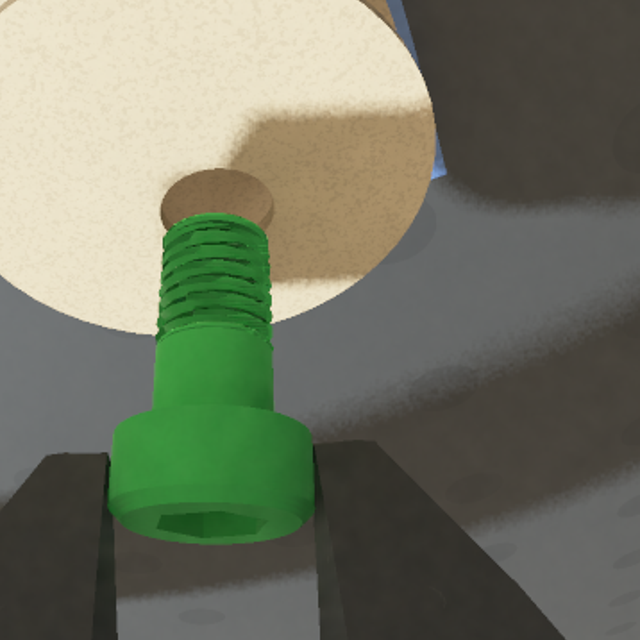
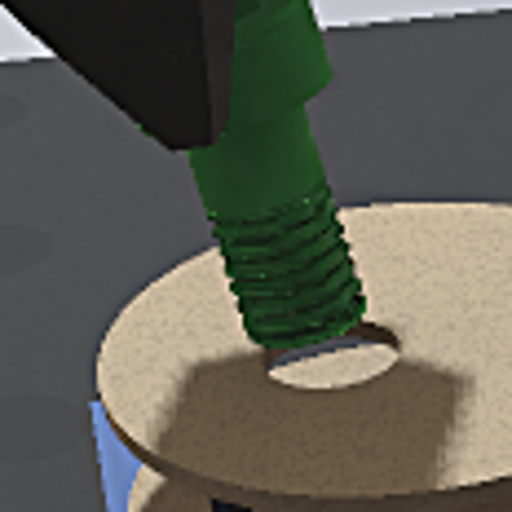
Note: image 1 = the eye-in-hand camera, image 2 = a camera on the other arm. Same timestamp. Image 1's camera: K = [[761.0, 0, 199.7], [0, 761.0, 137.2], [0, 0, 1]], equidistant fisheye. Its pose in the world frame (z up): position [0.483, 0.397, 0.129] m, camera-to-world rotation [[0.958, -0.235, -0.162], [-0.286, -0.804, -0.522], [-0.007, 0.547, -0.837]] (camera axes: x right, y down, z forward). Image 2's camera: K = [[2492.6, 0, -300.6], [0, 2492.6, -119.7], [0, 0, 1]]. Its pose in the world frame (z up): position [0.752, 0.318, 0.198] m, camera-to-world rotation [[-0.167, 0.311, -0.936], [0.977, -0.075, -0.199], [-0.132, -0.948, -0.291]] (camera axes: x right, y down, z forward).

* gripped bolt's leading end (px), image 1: [215, 242]
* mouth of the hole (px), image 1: [217, 211]
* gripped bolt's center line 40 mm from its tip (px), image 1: [211, 511]
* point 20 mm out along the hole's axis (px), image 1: [224, 318]
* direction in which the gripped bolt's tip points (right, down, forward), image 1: [0.02, -0.73, 0.68]
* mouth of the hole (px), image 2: [330, 352]
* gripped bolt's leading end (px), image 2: [307, 322]
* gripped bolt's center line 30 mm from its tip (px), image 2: [236, 104]
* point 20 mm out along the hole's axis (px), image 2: [304, 209]
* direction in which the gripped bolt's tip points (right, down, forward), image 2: [0.33, 0.93, 0.16]
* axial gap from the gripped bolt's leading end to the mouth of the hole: 4.0 mm
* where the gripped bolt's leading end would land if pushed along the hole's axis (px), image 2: [312, 350]
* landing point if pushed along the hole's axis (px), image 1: [214, 223]
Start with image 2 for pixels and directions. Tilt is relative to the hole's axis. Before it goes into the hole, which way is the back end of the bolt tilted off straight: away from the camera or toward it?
The back end is tilted 5.6° away from the camera.
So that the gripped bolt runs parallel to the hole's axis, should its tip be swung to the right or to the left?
left
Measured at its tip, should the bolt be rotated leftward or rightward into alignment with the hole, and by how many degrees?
Leftward, 7.2°
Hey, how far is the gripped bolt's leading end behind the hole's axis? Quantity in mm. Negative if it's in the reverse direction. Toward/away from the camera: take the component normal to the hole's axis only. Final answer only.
1.1
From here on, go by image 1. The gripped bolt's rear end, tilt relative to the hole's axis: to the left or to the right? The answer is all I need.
left
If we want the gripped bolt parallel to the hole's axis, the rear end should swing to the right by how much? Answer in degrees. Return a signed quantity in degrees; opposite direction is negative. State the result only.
3.6
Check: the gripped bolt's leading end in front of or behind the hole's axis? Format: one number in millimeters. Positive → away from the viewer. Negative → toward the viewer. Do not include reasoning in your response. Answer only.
2.3
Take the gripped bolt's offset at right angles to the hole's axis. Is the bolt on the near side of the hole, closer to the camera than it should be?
No
